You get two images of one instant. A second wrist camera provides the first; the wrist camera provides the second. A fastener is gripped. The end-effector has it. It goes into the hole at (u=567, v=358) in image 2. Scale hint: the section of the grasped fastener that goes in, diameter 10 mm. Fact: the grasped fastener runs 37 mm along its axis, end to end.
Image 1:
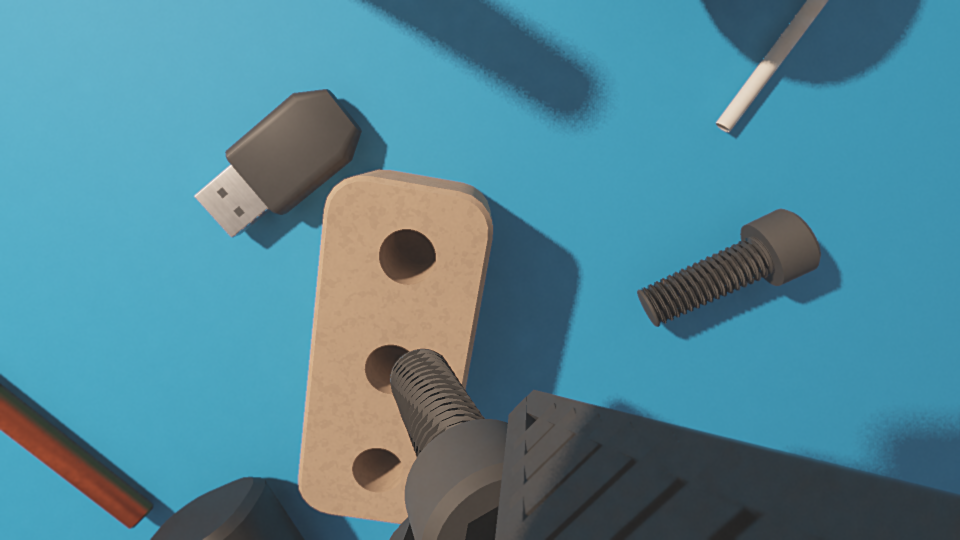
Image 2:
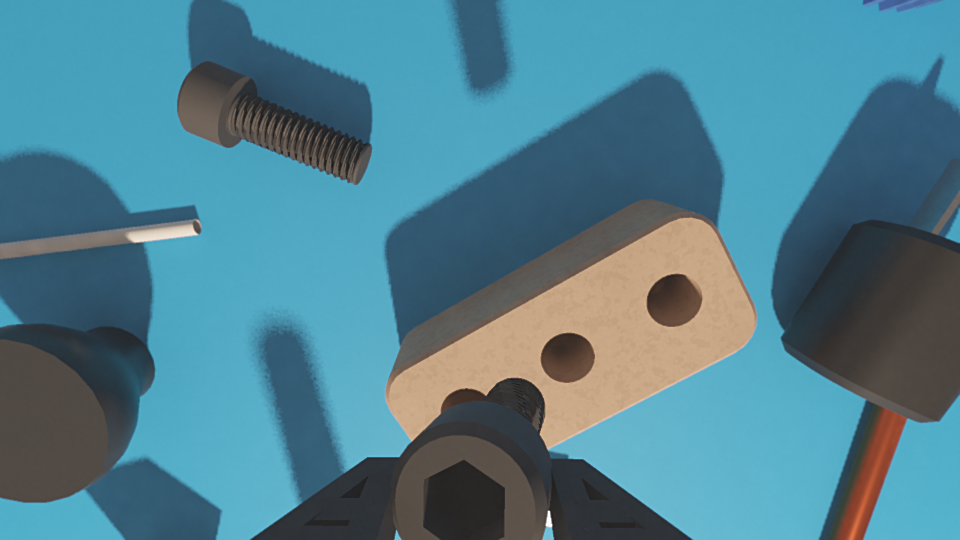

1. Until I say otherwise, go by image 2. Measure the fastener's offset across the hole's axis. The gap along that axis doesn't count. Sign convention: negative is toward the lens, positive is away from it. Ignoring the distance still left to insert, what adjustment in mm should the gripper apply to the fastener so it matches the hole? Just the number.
4.0

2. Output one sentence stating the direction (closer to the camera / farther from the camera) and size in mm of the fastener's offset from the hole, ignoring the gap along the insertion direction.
The fastener is 4.0 mm closer to the camera.

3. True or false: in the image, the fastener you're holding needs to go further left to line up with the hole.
False

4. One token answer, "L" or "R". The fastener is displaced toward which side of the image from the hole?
L

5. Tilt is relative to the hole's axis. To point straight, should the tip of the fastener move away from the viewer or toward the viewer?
toward

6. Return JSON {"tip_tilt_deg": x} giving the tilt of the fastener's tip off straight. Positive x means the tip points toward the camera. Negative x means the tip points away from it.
{"tip_tilt_deg": -17}

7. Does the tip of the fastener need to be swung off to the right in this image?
No.

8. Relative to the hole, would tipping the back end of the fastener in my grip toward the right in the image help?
Yes
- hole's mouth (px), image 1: [391, 369]
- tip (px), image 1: [419, 375]
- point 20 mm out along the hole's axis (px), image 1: [371, 421]
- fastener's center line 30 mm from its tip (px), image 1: [479, 494]
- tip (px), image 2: [516, 406]
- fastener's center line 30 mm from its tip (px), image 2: [478, 478]
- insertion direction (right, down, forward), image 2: [0.00, -0.24, 0.97]
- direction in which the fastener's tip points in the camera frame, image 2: [0.21, 0.01, 0.98]
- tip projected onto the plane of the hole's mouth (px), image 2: [509, 355]
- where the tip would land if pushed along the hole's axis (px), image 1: [431, 329]

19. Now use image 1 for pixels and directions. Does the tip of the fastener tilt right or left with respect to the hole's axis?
left

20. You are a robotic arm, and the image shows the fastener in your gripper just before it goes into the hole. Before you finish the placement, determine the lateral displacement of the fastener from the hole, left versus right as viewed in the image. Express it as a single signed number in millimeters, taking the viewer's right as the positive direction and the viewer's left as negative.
+5.1 mm

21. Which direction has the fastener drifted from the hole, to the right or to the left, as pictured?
It has drifted to the right.
